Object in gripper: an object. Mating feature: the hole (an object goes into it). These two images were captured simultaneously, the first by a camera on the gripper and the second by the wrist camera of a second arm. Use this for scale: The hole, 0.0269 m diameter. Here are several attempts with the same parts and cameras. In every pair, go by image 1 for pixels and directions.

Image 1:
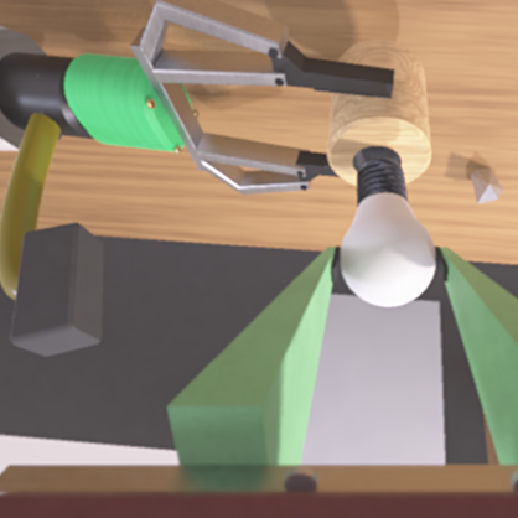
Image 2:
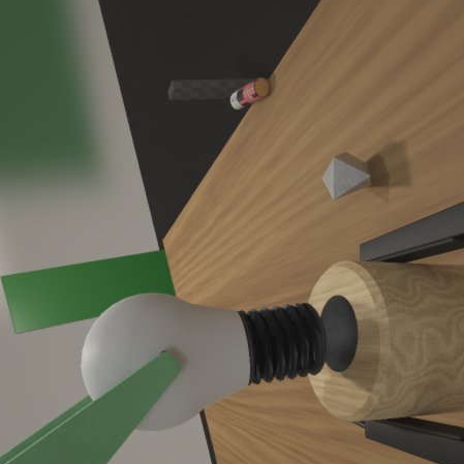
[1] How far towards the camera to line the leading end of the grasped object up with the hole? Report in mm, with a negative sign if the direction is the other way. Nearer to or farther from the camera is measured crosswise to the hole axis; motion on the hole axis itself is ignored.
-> -1.4
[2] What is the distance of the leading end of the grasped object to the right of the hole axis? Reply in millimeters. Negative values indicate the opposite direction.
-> 1.6

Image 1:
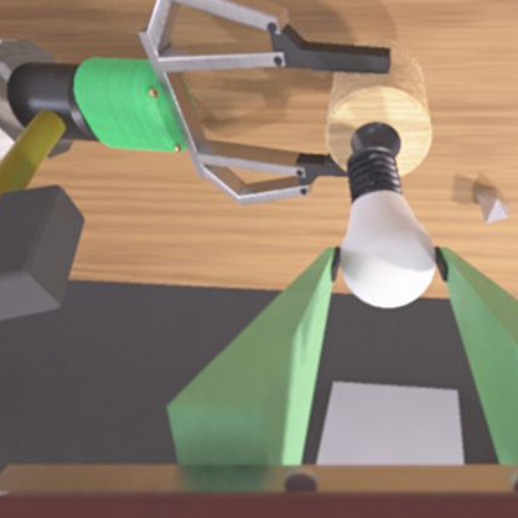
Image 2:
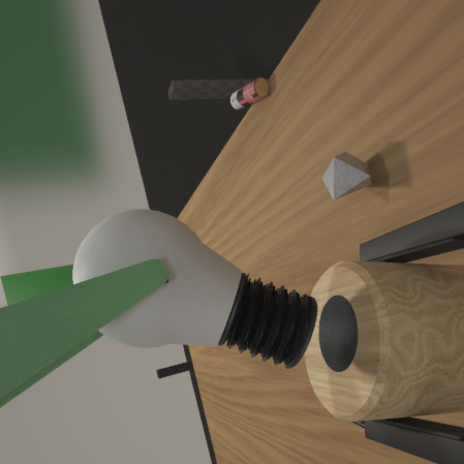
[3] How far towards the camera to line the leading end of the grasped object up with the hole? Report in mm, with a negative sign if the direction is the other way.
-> 0.3
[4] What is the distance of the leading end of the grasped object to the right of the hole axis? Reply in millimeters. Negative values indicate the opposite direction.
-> -2.7
